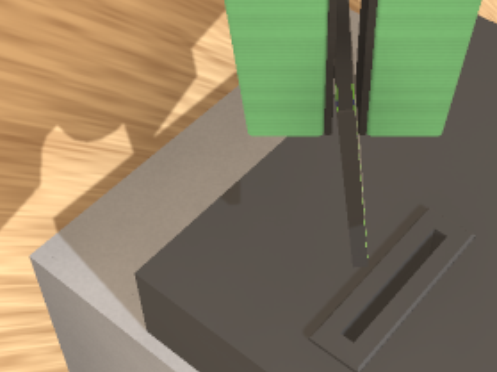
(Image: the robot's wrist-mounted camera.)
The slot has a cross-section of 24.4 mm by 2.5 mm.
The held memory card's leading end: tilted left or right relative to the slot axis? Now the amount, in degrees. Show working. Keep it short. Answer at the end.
Leading end at [356, 197]
30 mm back along its center line: [342, 48]
If it were straight, that would be at [368, 41]
The difference has a component of 24.5 px left
At about 8.27 px/mm, that's 24.5 / 8.27 = 3.0 mm
Its tail end leans asin(3.0 / 30) = 6° that way, so its leading end points right
=> right, 6°

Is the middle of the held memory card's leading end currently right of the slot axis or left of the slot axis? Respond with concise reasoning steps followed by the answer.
Leading end at [356, 197], slot at [395, 282]
Gap along the axis ≈ 12.3 mm
Pushed straight in, it lands at [352, 247]
Its miss has a component of 47.1 px left
Scale that way ≈ 6.62 px/mm
Offset = 47.1 / 6.62 = 7.1 mm
=> left

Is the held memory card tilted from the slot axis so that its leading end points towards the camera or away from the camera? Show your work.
If it were straight, the held memory card would be seen about 39° from end-on
It's seen about 37° from end-on
Its tail end leans 39 - 37 = 2° towards the camera, so its leading end points away from the camera
=> away

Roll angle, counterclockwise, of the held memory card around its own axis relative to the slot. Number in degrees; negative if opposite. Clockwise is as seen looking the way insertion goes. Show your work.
Across its leading end, its midline runs from [349, 197] to [363, 197]
Matched to the slot, that would run from [350, 194] to [362, 200]
So it's rolled about 39° counterclockwise
=> 39

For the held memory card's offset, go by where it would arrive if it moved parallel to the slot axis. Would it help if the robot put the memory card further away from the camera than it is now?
No

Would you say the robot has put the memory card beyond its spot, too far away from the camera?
Yes

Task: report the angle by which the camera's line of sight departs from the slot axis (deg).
35°

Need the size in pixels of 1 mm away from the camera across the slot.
5.6

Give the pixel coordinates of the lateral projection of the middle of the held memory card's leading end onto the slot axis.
[403, 233]

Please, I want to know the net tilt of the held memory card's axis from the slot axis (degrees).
6°
